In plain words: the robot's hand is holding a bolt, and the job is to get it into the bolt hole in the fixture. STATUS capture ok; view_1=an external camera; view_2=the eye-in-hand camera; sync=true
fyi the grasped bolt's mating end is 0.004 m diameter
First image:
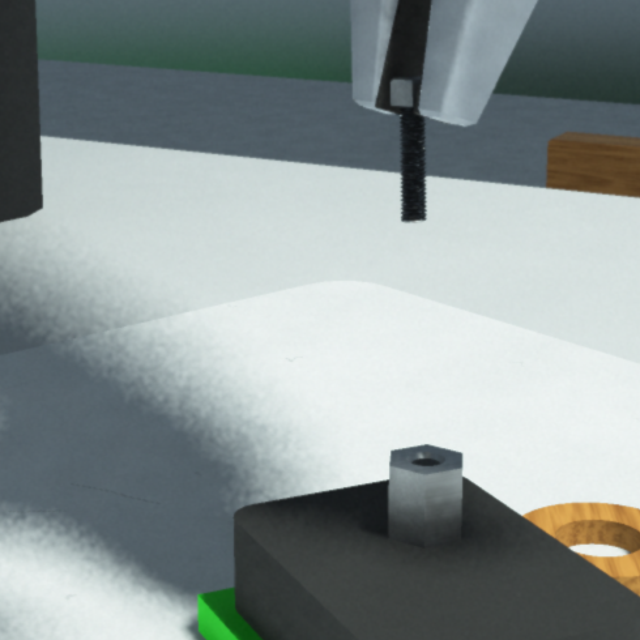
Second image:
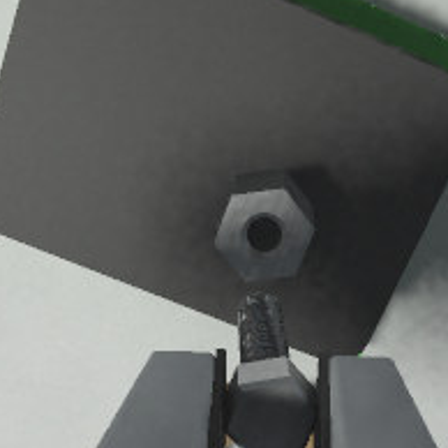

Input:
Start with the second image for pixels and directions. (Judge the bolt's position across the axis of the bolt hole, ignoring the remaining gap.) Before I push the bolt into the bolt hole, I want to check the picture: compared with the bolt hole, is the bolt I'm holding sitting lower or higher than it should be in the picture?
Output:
higher
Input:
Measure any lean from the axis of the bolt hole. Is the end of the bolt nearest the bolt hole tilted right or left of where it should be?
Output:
left
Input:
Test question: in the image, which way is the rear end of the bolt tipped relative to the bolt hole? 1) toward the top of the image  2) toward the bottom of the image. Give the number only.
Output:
2
